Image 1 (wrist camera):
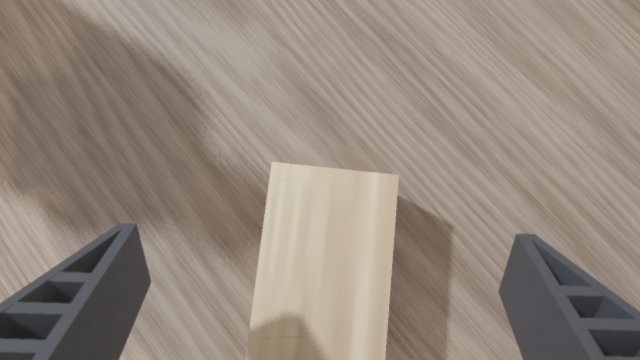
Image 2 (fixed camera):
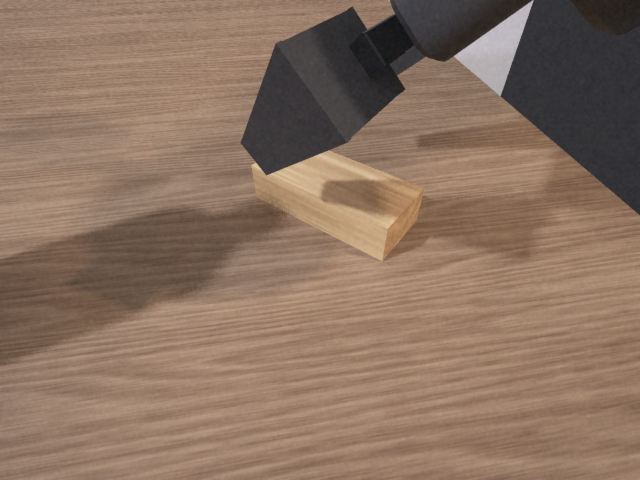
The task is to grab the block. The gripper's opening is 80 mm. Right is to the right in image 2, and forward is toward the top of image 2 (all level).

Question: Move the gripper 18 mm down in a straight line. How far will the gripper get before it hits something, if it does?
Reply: All the way
